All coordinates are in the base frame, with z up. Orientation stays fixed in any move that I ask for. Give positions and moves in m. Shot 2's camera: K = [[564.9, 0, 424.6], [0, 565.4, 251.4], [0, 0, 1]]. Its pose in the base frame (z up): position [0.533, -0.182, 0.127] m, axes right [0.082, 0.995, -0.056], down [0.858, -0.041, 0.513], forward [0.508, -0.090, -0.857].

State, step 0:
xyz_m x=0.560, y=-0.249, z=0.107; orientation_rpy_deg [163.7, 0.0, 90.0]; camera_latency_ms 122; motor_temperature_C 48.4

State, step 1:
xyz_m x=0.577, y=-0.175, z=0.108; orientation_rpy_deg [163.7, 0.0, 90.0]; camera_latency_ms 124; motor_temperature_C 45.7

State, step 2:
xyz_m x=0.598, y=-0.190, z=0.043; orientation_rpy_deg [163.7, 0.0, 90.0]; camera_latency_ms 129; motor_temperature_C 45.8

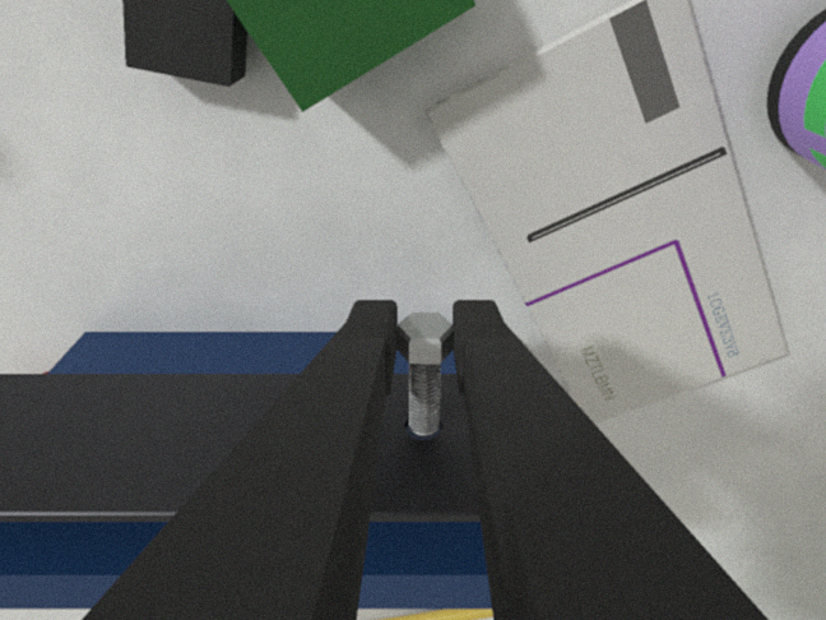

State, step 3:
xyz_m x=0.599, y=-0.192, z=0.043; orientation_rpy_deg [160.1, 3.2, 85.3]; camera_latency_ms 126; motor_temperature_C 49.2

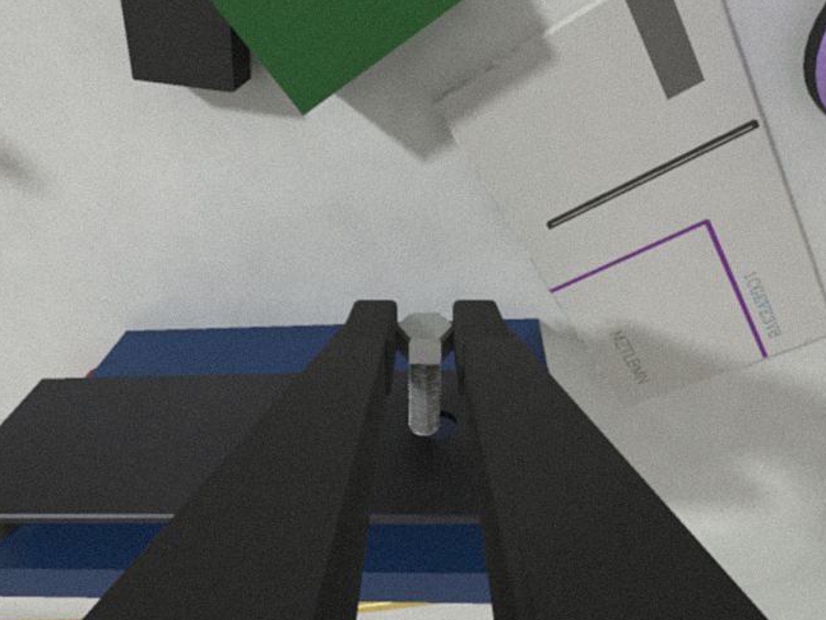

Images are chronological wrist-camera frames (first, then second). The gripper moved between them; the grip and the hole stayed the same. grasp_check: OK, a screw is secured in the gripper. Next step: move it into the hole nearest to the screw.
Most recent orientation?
[160.1, 3.2, 85.3]
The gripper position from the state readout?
x=0.599, y=-0.192, z=0.043
